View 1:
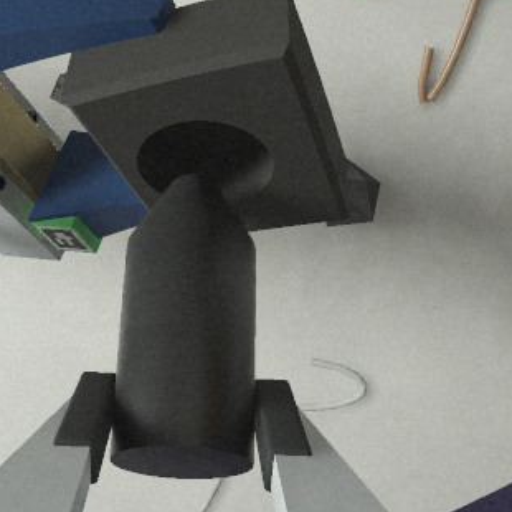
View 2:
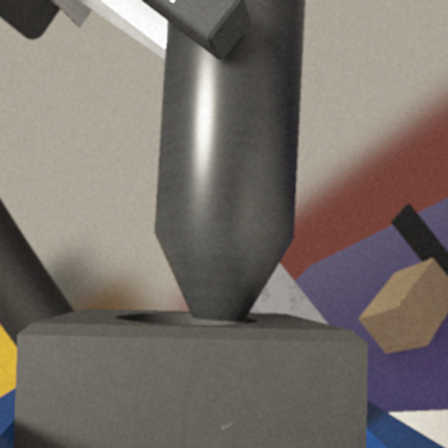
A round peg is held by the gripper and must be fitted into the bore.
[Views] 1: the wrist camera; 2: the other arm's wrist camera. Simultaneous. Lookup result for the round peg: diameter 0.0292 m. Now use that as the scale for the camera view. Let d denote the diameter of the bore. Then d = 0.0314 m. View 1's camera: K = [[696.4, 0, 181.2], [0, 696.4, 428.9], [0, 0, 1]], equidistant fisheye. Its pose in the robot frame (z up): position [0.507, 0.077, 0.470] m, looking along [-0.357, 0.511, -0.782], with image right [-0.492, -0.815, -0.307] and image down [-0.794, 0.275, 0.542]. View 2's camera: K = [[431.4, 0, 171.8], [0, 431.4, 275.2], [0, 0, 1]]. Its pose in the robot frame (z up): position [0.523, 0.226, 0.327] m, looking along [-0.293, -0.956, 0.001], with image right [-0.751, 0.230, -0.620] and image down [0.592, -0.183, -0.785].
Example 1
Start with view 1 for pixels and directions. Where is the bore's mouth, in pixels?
(204, 166)
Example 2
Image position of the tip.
(194, 187)
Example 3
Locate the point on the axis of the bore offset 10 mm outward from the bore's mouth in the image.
(202, 200)
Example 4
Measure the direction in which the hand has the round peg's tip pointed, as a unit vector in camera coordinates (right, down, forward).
[0.04, -0.96, 0.27]
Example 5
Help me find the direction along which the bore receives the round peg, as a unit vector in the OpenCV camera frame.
[0.07, -0.95, 0.30]
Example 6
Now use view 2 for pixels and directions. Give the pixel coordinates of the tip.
(218, 319)
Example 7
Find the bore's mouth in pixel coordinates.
(186, 318)
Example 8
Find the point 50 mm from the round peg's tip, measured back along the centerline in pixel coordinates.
(231, 86)
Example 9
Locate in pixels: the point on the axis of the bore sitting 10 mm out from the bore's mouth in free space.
(187, 273)
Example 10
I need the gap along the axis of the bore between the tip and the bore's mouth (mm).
0.4 mm
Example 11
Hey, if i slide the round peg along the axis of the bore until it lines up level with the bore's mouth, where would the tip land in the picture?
(218, 320)
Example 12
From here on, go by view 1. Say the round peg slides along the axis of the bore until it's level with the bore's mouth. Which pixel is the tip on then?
(194, 186)
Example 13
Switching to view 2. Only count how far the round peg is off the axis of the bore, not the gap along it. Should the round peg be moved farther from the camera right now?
Yes
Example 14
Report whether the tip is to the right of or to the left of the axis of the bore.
Right
